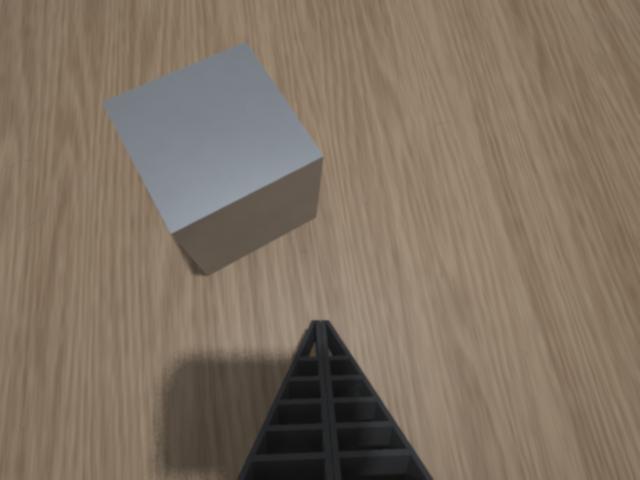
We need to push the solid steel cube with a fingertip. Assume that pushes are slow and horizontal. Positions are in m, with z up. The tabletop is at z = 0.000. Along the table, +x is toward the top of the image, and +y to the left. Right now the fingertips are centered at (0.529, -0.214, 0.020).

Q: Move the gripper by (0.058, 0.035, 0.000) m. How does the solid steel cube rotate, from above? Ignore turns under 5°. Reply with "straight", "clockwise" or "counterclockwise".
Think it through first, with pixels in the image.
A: The push goes from (319, 330) to (233, 183).
In the image, it goes mostly up.
The center of mass is at (225, 168). Projected to the push's height, it's at (228, 176).
The push's line passes through the center of mass.
Pushing up, through the center of mass, slides it with almost no turn.
Answer: straight

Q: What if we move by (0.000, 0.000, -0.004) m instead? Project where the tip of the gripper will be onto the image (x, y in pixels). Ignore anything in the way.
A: (319, 331)

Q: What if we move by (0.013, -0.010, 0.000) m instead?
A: (347, 294)

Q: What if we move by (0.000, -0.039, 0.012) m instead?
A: (437, 326)
